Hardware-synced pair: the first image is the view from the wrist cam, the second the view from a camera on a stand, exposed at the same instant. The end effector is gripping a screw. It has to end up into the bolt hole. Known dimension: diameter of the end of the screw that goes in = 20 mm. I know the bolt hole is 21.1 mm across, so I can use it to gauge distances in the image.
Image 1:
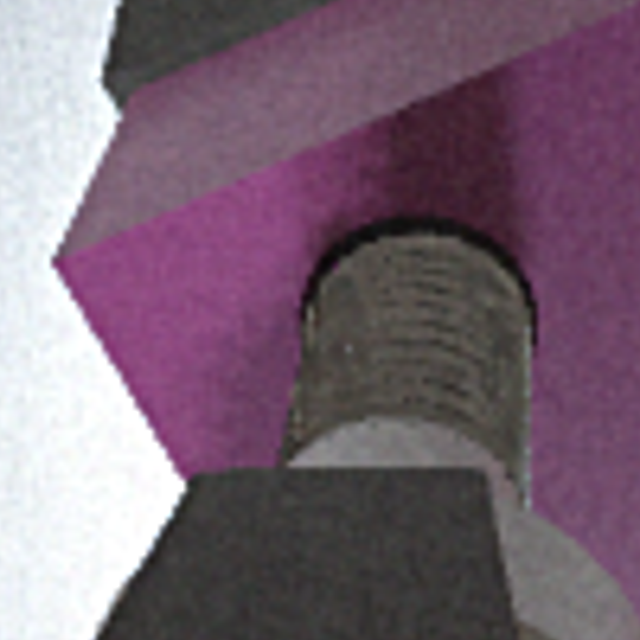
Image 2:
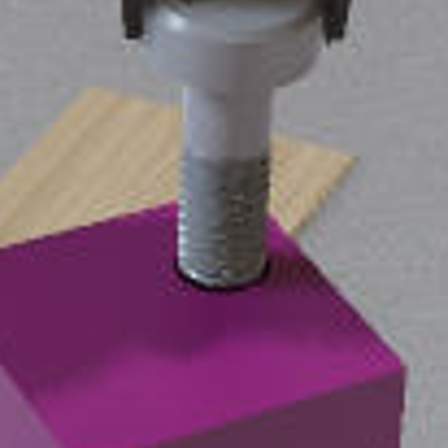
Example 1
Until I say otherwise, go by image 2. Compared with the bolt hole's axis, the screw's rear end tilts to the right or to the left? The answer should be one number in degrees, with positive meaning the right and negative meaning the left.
0
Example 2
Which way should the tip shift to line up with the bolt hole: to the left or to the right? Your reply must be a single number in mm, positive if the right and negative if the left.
0
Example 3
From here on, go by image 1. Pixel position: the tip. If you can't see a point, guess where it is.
[420, 331]
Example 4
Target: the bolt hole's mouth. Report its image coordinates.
[418, 324]
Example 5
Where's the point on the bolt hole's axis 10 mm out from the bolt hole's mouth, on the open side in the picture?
[412, 378]
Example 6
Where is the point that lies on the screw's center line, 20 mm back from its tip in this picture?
[406, 446]
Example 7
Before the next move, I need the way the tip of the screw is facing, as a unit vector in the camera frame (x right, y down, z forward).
[-0.02, -0.32, 0.95]
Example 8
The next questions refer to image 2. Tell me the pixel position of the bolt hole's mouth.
[221, 265]
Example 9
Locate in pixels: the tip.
[221, 261]
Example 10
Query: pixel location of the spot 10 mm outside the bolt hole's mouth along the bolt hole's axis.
[223, 228]
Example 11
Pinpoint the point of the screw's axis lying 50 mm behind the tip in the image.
[230, 70]
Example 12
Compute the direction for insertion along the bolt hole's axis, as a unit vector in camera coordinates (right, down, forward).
[-0.10, 0.82, 0.56]
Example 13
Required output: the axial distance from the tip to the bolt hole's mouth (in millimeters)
1 mm
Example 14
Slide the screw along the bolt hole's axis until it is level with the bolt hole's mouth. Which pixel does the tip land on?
[221, 265]
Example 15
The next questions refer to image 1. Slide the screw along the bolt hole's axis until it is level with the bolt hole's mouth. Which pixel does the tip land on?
[421, 325]
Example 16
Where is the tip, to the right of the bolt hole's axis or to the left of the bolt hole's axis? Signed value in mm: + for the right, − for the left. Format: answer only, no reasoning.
0
